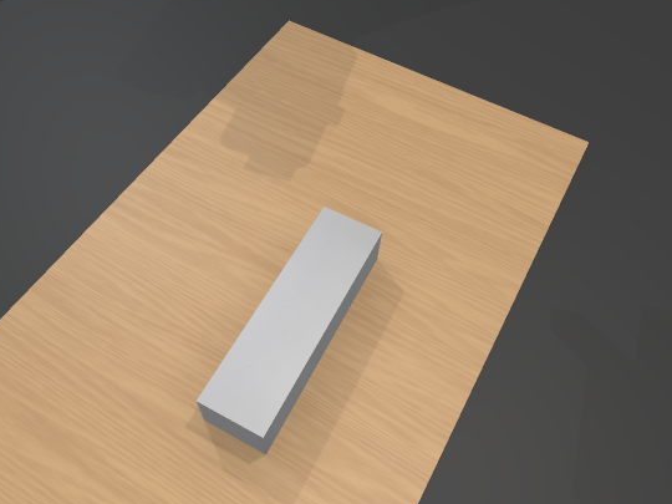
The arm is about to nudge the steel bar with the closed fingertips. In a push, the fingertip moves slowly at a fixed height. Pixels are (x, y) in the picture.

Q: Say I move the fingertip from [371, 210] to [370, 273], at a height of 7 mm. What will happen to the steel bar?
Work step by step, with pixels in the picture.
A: In the picture, it goes mostly down.
The center of mass is at [297, 321]. Projected to the push's height, it's at [297, 328].
The push's line passes right of the center of mass.
Pushing down, right of the center of mass, turns it clockwise.
Answer: It slides, and turns clockwise by about 10° (seen from above).
